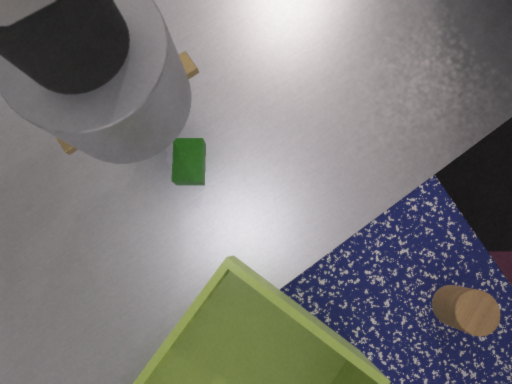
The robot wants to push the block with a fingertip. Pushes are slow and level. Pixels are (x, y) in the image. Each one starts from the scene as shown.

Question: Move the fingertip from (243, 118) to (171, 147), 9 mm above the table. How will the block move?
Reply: It slides, and turns counterclockwise by about 65° (seen from above).

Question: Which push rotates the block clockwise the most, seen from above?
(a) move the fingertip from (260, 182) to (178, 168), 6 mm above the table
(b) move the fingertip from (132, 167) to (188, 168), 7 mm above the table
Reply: (a)

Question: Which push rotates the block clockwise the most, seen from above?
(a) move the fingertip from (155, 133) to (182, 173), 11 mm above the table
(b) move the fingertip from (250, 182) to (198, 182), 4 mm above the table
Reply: (b)
